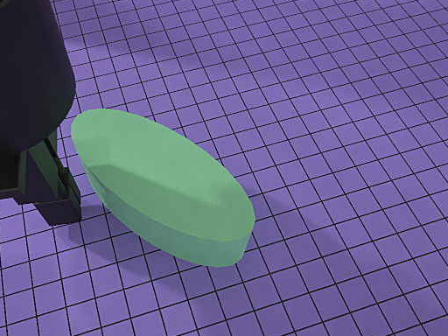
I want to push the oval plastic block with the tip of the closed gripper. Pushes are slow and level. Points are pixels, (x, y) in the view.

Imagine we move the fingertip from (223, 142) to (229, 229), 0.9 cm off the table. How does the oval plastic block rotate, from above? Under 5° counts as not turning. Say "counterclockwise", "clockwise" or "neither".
clockwise
